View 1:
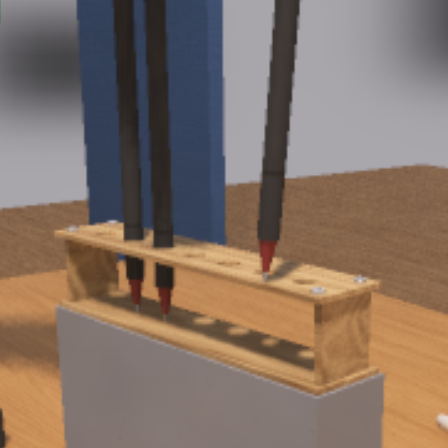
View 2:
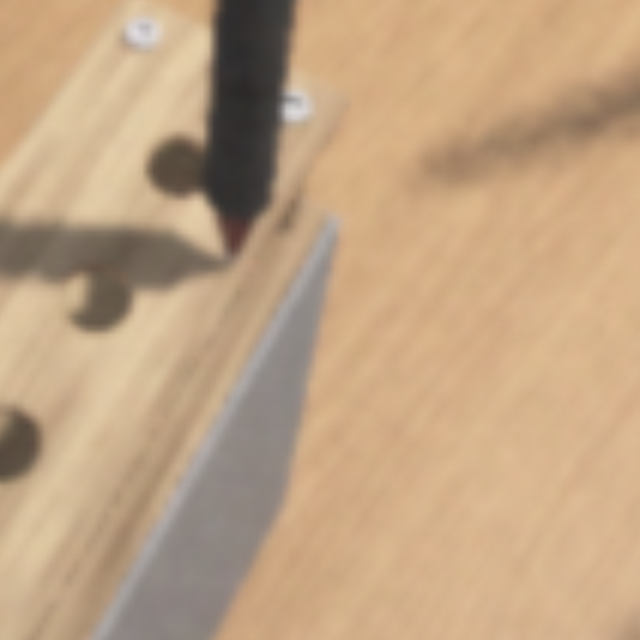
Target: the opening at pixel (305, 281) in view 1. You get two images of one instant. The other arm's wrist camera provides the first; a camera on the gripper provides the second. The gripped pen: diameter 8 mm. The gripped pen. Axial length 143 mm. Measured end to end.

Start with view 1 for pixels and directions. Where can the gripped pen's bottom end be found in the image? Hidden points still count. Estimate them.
(264, 282)

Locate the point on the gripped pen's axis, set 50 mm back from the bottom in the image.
(276, 138)

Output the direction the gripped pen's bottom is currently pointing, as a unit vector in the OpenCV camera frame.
[-0.08, 0.94, 0.34]

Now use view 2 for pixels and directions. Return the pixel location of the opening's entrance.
(179, 165)

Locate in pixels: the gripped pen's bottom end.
(231, 264)

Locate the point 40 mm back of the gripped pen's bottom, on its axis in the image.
(250, 56)

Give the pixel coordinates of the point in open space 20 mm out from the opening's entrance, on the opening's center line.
(181, 79)

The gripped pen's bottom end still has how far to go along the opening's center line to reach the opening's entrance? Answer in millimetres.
0.2 mm

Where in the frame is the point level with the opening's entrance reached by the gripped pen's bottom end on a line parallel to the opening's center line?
(231, 265)

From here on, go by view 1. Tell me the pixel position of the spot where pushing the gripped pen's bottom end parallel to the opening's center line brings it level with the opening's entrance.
(264, 282)

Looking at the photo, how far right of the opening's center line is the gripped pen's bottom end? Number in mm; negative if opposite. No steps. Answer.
-14.2

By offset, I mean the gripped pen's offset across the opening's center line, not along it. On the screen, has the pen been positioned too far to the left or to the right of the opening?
It has been positioned too far to the left.

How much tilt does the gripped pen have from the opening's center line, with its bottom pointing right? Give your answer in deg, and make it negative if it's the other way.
-4.7

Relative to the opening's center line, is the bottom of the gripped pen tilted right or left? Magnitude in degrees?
left, 4.7°

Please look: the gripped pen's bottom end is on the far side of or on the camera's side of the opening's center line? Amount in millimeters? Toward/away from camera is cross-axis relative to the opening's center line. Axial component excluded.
camera's side, 2.4 mm

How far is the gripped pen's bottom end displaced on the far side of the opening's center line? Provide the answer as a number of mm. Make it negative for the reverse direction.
-2.4

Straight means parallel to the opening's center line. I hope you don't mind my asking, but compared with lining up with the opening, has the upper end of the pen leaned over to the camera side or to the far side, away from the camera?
Camera side

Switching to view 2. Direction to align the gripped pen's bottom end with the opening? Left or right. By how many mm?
left, 6.9 mm

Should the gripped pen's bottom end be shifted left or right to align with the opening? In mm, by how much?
left, 6.9 mm
